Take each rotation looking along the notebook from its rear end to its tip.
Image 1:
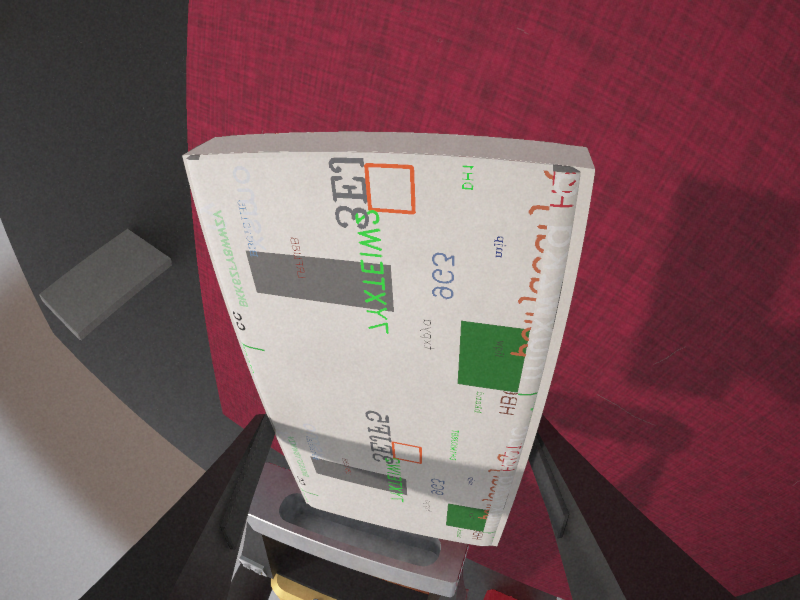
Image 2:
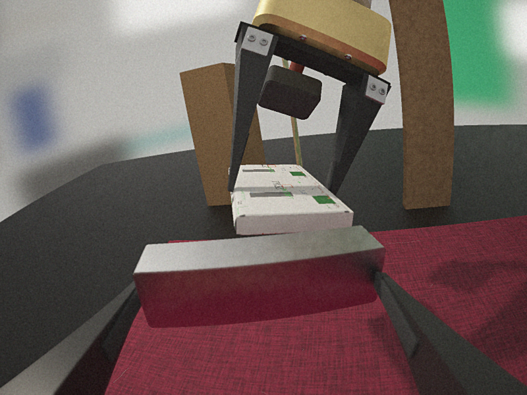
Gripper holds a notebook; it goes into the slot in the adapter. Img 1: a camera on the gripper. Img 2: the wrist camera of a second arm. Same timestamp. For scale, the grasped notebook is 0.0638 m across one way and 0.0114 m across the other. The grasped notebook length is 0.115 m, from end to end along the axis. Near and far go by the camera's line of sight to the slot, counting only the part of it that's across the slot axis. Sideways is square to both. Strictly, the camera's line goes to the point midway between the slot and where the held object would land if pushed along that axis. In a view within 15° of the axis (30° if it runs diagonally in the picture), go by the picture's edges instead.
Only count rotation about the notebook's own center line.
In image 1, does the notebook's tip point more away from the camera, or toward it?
away
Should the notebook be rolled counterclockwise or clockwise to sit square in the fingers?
counterclockwise
